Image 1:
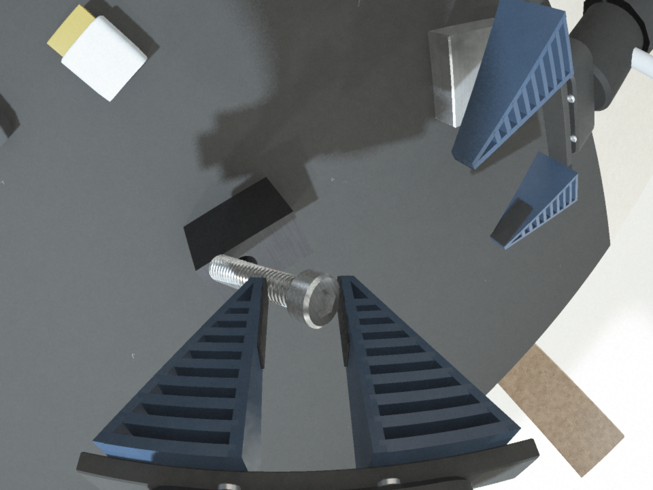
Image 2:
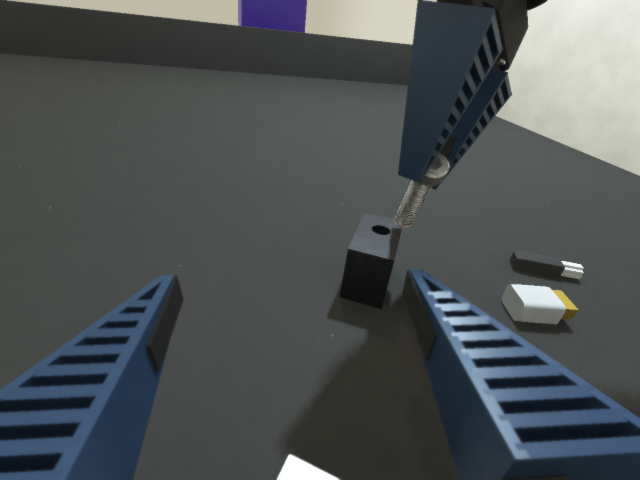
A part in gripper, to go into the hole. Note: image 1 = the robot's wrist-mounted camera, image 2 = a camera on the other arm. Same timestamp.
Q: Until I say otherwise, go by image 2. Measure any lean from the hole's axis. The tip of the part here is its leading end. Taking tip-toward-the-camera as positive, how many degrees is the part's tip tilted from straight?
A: -30 degrees

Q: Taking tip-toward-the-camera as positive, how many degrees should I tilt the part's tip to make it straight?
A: 30 degrees

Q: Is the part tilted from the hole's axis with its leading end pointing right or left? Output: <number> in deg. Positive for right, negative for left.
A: -6

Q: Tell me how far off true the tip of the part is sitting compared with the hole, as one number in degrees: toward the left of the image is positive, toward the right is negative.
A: 6°

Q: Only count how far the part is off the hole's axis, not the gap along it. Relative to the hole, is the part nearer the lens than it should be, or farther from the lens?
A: Farther

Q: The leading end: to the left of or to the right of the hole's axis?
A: Right

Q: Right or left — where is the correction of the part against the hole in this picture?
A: Left
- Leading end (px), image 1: [219, 267]
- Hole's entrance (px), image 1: [244, 266]
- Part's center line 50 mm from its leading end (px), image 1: [302, 295]
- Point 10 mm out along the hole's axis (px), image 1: [251, 280]
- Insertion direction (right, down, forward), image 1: [-0.45, -0.55, 0.71]
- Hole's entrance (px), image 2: [381, 229]
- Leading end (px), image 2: [402, 220]
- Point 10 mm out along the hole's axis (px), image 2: [384, 216]
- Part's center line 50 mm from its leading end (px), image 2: [426, 174]
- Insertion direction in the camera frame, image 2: [-0.10, 0.84, 0.53]
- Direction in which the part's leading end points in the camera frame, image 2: [-0.05, 0.46, 0.89]
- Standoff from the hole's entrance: 6.0 mm
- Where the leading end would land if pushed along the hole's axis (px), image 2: [400, 228]
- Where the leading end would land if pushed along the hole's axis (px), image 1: [216, 259]

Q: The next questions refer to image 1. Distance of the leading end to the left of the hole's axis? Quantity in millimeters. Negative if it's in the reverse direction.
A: 10.7
